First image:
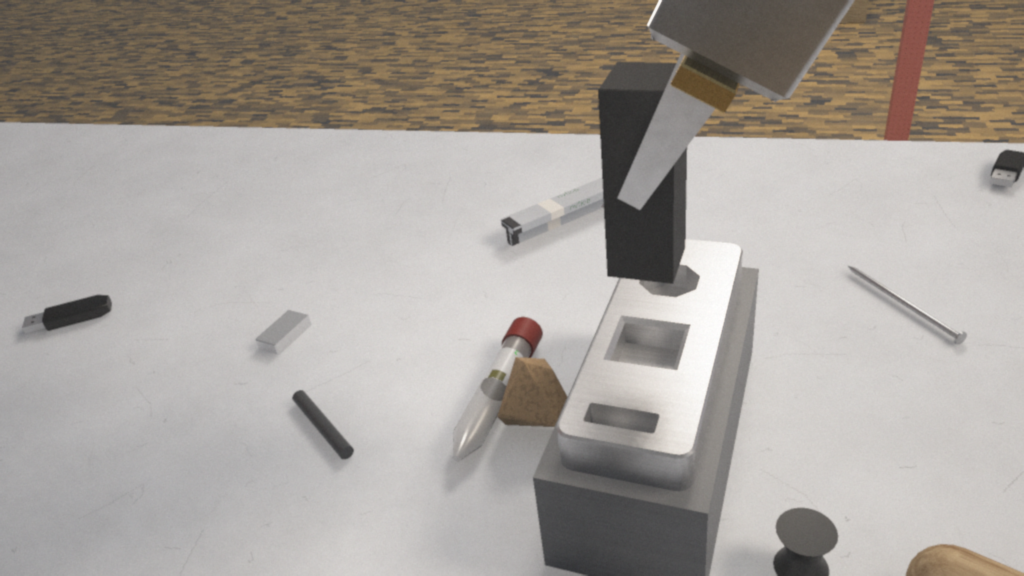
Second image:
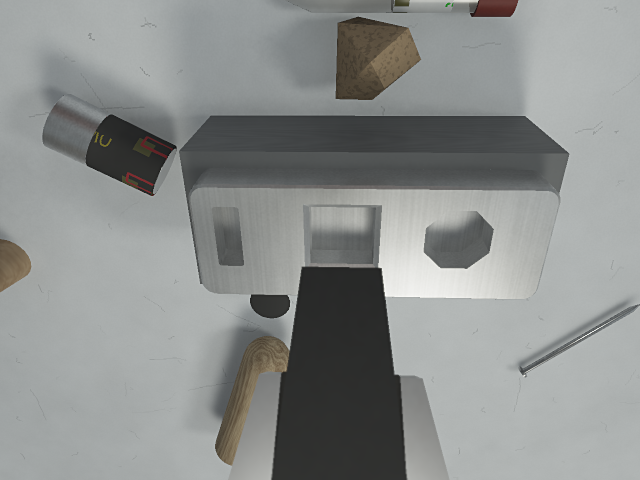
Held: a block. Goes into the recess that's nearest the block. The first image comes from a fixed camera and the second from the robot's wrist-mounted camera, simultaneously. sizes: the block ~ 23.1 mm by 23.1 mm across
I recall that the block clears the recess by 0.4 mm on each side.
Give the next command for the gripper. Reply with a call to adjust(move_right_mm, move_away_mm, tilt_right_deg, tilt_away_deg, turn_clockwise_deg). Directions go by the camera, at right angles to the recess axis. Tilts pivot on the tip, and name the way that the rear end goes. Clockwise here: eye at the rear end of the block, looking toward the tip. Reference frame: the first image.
adjust(-0.1, 0.0, 0, 0, 0)
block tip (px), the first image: (647, 262)
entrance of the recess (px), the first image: (647, 341)
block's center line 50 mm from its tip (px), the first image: (644, 133)
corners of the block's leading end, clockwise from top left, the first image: (622, 242), (685, 248), (673, 284), (607, 277)
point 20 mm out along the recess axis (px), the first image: (647, 299)
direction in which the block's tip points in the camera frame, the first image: [0.11, 0.81, 0.57]
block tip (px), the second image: (341, 298)
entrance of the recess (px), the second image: (341, 239)
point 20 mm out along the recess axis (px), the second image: (341, 268)
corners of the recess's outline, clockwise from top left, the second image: (308, 209), (376, 210), (373, 267), (310, 265)
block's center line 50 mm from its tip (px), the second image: (339, 440)
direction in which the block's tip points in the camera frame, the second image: [0.05, -0.49, 0.87]
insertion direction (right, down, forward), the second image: [0.05, -0.49, 0.87]
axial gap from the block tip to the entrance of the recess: 36.3 mm
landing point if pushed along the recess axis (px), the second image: (342, 239)
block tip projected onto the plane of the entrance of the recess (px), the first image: (648, 341)
